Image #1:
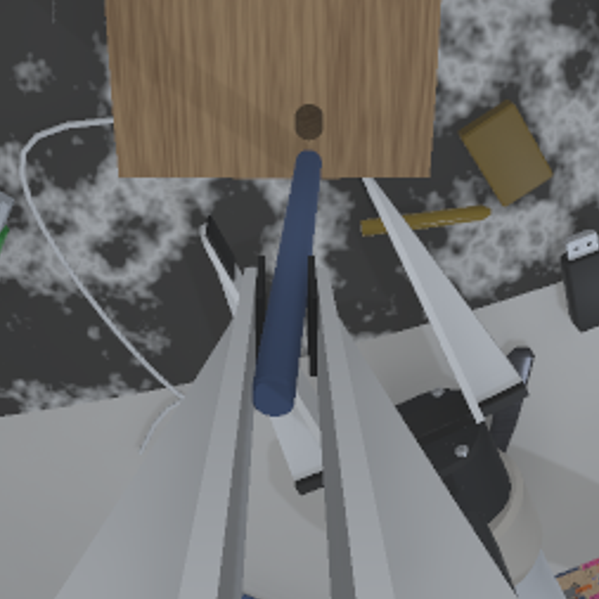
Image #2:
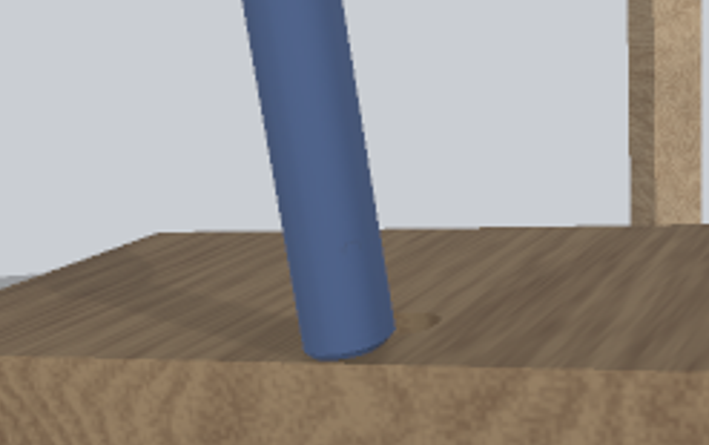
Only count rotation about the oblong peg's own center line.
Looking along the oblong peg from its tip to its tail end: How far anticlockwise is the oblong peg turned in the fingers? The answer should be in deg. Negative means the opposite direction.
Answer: 1

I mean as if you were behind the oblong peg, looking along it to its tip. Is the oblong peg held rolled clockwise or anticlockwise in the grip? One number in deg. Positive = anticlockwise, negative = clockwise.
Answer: -1
